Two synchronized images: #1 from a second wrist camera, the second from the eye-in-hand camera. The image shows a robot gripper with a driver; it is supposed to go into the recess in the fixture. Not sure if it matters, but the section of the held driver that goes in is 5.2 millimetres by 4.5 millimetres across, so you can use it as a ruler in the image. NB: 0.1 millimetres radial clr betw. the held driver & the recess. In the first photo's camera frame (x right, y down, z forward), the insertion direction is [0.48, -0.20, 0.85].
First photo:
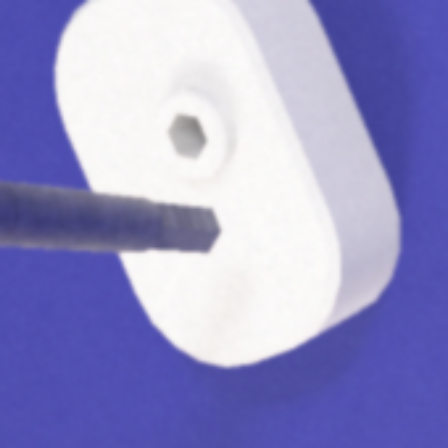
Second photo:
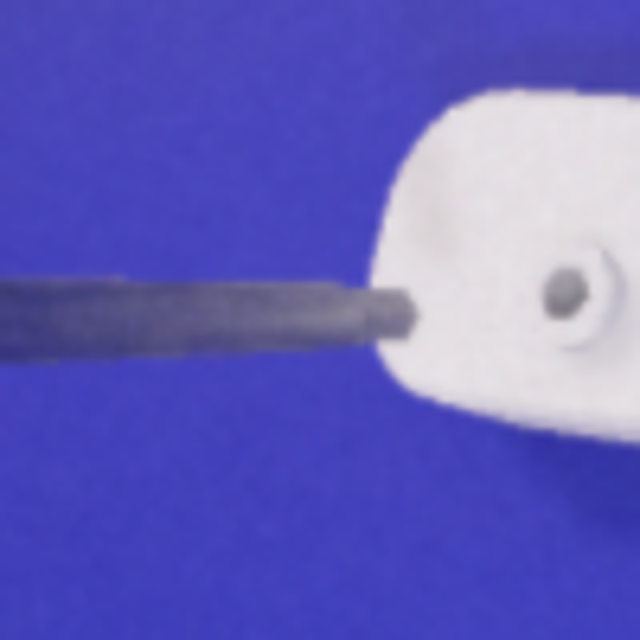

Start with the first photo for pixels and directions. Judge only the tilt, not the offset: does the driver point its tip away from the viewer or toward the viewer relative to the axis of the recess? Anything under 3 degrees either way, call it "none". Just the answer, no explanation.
away
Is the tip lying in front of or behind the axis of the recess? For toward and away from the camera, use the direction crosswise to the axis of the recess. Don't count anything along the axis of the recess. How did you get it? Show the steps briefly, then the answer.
The first photo: tip at (201,230), recess at (187,136)
The second photo: tip at (394,315), recess at (564,292)
Let g be the gap along the axis, d the offset away from the first photo's camera, and s the offset downward in the first photo
s ≈ 9.2 mm
In the first photo it looks 1.6 mm out along the axis: 0.66 g + 0.75 d - 0.03 s = 1.6
In the second photo it looks 7.0 mm across the axis (down is positive): -0.99 d + 0.17 s = 7.0
Solving: g = 9.1 mm, d = -5.5 mm
=> in front
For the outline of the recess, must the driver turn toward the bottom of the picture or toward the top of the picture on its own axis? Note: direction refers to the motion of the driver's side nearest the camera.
down
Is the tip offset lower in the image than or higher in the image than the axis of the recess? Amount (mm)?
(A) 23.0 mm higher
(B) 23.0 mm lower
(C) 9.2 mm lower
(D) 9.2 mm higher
C
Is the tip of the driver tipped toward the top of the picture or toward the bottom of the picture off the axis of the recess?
down
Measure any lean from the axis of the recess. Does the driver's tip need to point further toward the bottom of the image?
No
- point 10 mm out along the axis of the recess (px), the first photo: (121,159)
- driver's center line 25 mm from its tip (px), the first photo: (32,216)
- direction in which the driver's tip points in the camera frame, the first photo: [0.39, 0.12, 0.91]
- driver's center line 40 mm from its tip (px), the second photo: (94,320)
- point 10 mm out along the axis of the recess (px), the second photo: (492,262)
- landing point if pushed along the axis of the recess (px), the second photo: (463,339)
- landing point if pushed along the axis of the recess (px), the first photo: (258,206)
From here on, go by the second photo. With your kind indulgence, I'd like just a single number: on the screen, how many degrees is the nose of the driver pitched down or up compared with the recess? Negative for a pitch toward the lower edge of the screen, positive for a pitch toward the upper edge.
+9°
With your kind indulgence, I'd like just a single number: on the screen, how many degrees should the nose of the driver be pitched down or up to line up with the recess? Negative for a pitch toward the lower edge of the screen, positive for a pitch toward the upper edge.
-9°
